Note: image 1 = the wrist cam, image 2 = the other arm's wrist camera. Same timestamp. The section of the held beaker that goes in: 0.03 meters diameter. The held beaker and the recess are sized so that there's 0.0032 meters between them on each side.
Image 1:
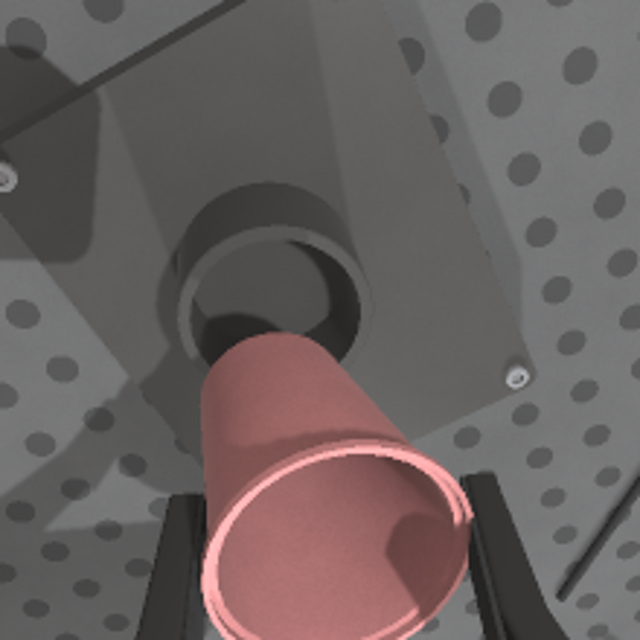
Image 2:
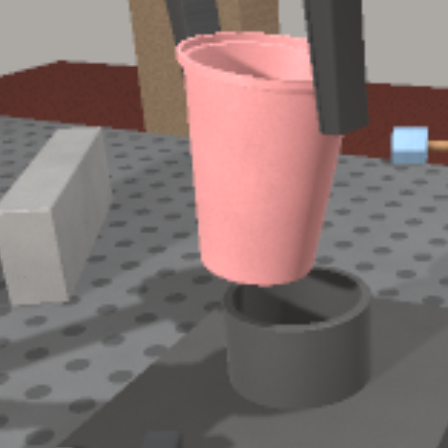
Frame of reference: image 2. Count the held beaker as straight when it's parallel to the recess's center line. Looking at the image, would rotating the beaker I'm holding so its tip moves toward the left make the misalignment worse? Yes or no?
Yes

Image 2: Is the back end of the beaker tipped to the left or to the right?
right

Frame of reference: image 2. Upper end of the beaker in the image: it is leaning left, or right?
right

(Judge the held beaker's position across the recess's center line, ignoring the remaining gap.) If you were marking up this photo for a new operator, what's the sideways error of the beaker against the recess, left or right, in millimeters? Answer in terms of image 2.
Left, 10.1 mm

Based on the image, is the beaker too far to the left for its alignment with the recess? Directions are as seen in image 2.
Yes

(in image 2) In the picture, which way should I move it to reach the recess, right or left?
right

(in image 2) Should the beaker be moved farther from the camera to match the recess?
Yes

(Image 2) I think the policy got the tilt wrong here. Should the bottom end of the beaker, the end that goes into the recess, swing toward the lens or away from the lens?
toward
